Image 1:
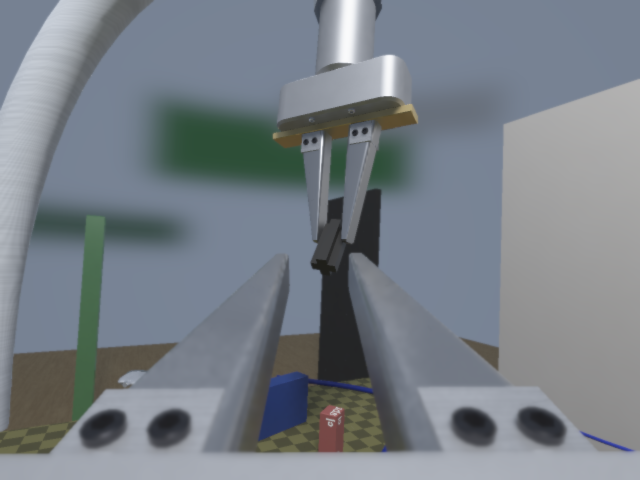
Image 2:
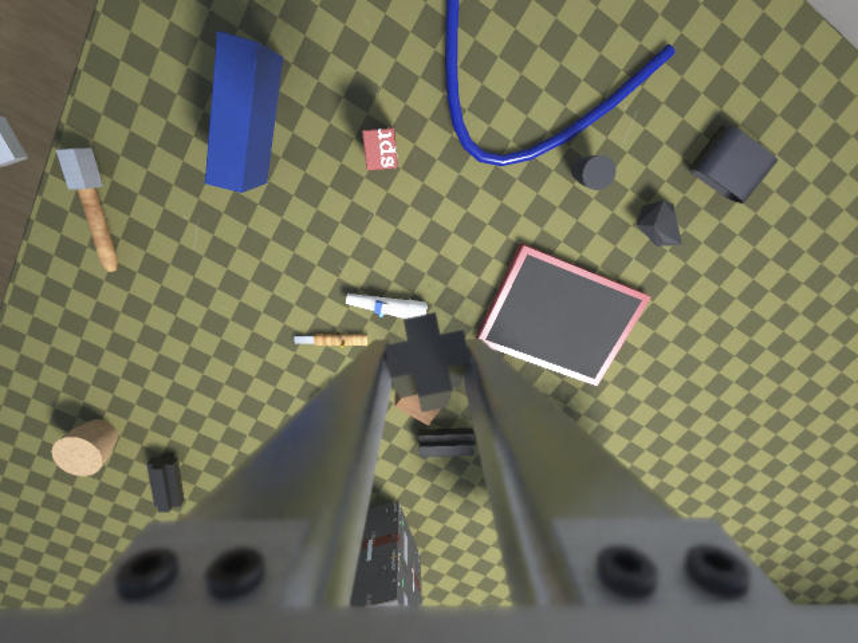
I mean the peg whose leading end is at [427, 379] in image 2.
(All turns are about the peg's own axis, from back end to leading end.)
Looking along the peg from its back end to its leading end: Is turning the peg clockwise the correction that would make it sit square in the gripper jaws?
Yes
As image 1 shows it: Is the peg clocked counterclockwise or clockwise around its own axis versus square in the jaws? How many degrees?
Clockwise, 11°
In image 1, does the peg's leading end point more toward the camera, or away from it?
Toward
